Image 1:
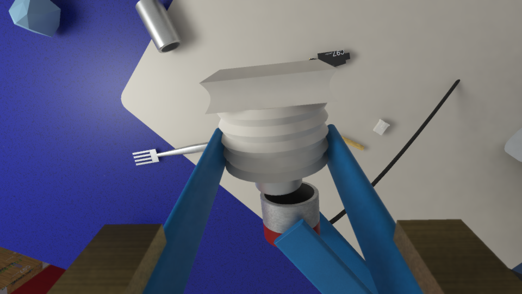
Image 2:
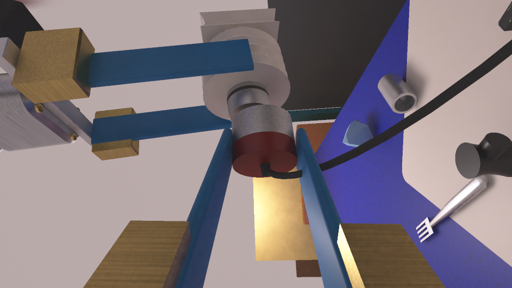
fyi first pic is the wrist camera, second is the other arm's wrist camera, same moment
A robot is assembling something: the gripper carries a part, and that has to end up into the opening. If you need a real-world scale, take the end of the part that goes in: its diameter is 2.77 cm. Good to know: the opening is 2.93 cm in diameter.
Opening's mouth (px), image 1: [289, 192]
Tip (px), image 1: [278, 183]
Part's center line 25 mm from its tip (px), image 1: [275, 143]
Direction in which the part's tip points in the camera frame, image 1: [0.10, 0.92, 0.37]
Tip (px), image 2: [250, 115]
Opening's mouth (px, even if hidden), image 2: [261, 122]
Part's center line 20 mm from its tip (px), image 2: [246, 91]
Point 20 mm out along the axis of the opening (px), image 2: [259, 96]
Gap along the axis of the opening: 9.1 mm
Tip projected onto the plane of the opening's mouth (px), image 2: [251, 128]
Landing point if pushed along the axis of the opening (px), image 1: [279, 197]

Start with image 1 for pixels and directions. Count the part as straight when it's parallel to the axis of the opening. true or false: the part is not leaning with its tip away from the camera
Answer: false

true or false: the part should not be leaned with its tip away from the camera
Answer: true

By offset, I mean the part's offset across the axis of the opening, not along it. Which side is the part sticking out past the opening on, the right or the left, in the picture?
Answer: left

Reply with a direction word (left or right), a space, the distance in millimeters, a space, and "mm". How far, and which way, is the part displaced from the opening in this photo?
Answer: left 5.8 mm

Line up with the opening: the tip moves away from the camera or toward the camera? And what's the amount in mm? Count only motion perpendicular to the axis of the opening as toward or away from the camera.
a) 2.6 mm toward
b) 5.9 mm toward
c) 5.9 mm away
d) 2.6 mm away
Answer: c

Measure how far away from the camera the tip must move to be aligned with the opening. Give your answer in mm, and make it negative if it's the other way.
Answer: 5.9

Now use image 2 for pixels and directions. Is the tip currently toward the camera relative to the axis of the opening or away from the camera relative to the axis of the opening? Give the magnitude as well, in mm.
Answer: Away, 5.3 mm

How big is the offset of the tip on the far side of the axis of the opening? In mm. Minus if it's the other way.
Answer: 5.3
